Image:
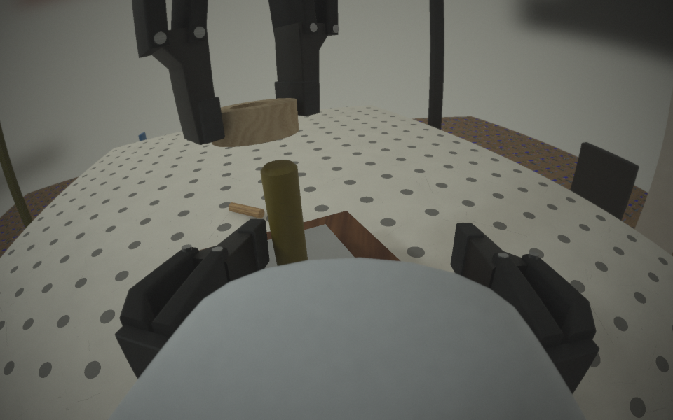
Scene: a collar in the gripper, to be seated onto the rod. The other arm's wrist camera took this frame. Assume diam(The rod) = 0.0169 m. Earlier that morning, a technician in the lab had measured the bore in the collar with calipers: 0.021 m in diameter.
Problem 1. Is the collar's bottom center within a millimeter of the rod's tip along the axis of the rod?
No
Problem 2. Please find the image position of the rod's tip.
(278, 164)
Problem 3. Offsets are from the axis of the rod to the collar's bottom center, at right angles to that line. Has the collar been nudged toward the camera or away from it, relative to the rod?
Away from it
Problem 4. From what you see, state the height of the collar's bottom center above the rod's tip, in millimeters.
10.9 mm
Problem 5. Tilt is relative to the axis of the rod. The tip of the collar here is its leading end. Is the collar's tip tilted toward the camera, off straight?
Yes.
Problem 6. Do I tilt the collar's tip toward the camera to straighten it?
No.
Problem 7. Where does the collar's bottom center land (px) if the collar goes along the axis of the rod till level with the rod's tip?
(258, 156)
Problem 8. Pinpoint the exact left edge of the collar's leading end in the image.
(212, 142)
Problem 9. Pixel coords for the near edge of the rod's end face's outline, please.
(279, 169)
